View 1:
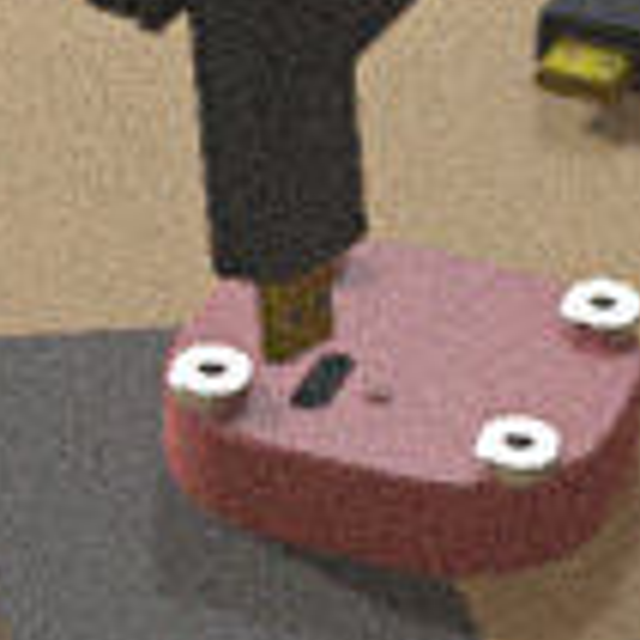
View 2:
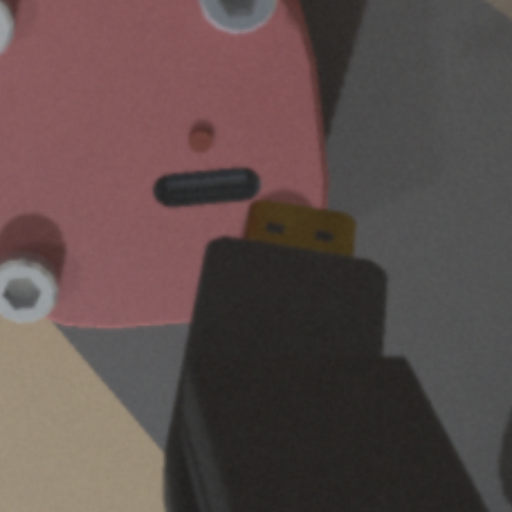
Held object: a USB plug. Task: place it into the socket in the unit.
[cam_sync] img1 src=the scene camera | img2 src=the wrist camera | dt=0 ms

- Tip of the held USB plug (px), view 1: (299, 350)
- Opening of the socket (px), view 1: (323, 381)
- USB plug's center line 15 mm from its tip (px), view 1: (282, 151)
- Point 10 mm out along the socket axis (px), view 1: (327, 267)
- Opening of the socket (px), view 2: (206, 187)
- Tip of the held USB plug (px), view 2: (302, 215)
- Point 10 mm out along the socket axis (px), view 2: (212, 248)
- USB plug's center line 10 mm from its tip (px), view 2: (290, 306)
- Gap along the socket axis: 7.0 mm
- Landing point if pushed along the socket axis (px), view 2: (293, 173)
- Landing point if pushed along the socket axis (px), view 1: (296, 430)
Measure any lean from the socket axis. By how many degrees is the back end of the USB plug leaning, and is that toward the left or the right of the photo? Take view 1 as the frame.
7°, toward the left.
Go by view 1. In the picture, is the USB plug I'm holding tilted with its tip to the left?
No
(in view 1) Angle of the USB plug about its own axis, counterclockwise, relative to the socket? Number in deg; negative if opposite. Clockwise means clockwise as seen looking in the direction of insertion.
-10
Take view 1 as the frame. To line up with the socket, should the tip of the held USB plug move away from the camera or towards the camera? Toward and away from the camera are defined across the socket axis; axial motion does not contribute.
Away
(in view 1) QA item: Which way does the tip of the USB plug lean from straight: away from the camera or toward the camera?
The tip leans 15° toward the camera.
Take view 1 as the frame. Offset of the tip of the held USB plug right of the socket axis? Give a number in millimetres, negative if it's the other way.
-1.9
